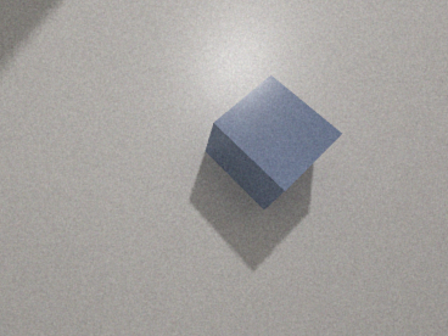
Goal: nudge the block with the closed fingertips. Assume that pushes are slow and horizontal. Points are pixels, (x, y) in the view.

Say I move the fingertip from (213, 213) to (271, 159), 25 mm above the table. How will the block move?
It slides, and turns counterclockwise by about 30° (seen from above).
